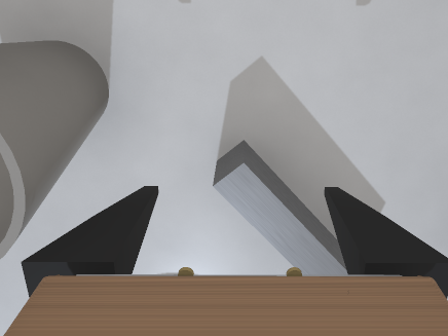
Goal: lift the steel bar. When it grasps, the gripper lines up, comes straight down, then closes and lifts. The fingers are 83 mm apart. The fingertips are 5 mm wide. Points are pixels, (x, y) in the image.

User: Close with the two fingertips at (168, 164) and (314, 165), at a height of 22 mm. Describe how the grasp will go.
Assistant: It slips out as the fingers close.
